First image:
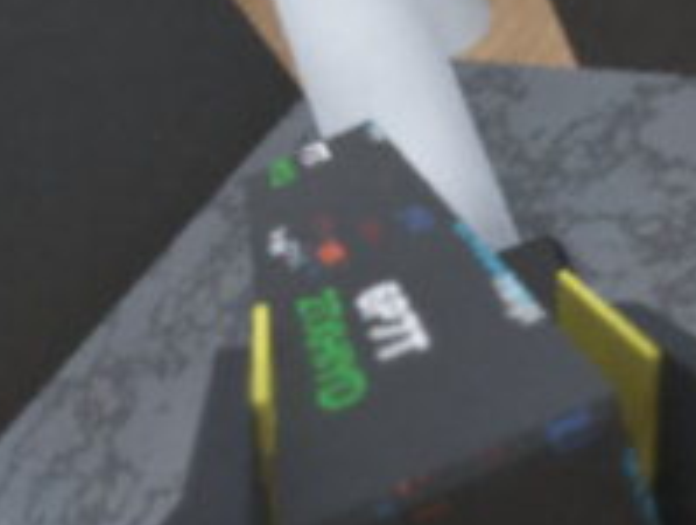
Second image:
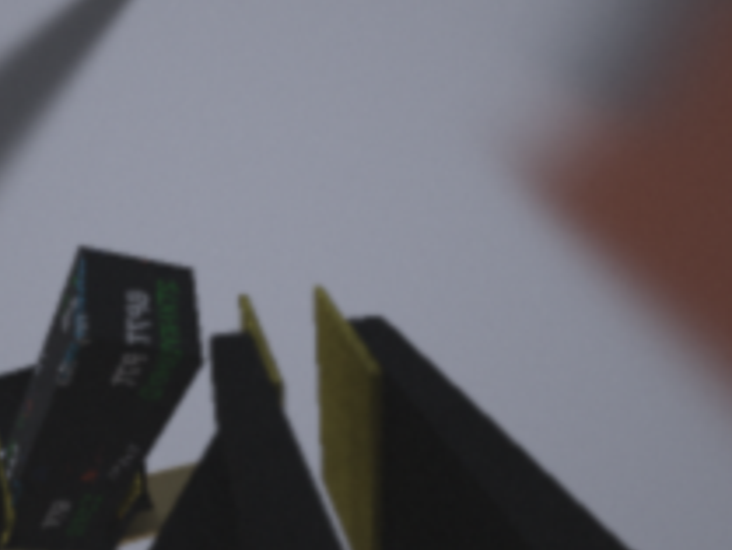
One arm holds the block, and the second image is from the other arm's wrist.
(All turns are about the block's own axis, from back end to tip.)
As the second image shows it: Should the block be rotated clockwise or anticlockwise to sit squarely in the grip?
anticlockwise
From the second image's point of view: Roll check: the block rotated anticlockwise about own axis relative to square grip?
no
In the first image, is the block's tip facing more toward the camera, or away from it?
away
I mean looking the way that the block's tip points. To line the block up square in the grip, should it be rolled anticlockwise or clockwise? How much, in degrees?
clockwise, 19 deg
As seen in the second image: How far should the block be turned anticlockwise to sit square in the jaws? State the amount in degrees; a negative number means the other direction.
19
